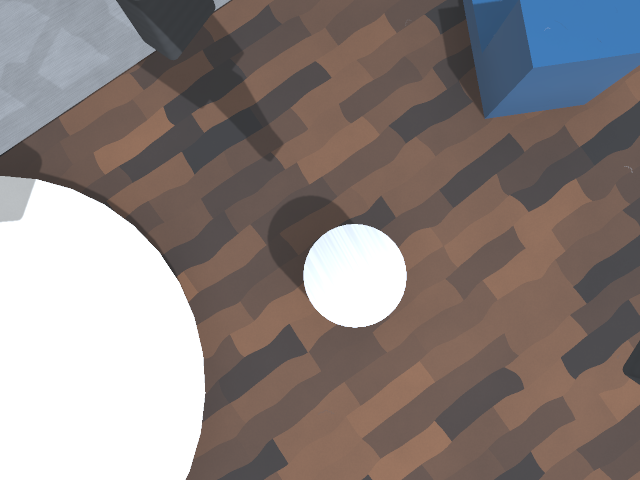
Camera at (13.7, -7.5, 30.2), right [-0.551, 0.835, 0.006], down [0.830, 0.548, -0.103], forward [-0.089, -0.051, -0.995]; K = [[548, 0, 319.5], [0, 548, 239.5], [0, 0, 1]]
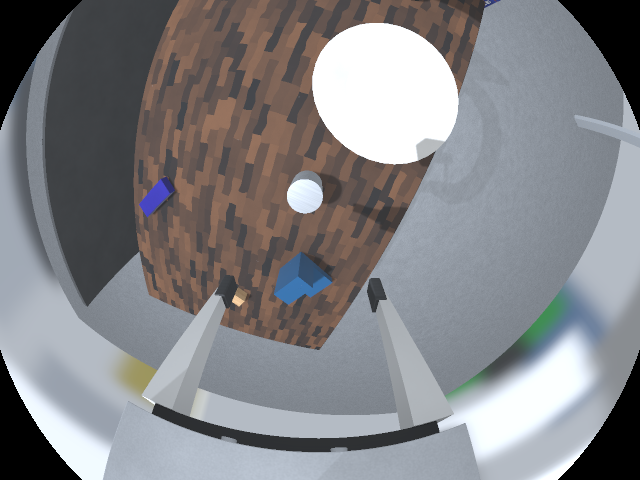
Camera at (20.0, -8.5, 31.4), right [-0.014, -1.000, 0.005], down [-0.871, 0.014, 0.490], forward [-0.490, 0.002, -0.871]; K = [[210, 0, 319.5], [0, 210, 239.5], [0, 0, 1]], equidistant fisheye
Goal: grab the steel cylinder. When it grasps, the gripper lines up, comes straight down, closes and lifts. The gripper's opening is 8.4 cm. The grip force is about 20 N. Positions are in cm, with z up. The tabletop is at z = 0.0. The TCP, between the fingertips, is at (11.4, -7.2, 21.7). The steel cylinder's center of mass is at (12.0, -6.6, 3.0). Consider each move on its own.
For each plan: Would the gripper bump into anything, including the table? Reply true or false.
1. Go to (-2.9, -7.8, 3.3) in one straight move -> true
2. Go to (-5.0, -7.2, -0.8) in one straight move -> true
